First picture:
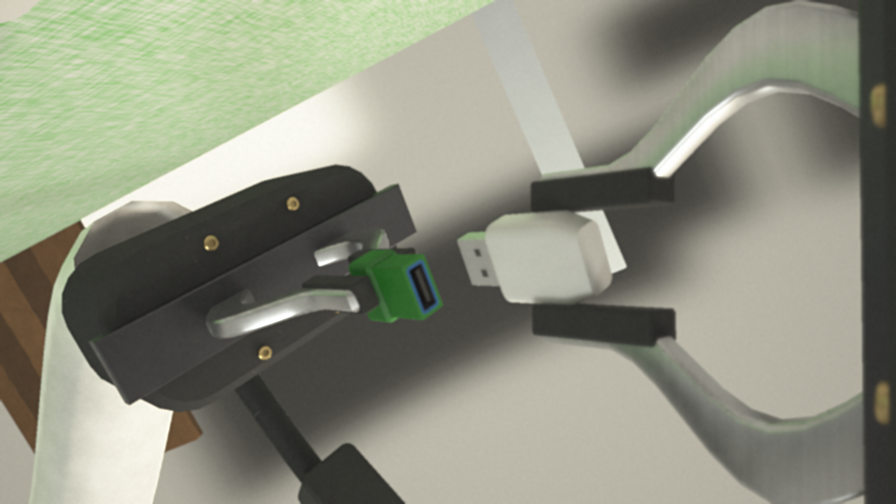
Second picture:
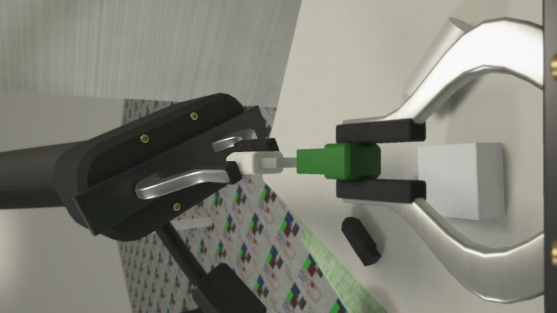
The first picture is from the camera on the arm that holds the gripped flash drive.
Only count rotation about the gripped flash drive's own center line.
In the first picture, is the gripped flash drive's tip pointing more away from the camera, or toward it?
Away
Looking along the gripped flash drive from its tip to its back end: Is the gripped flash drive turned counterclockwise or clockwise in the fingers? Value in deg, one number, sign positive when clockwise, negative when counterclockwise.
25
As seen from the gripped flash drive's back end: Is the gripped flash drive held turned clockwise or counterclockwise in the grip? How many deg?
Counterclockwise, 25°
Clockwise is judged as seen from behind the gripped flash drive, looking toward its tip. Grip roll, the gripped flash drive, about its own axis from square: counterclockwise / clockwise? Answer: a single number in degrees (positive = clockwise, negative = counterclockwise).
-25
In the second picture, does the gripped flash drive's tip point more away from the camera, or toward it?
Toward
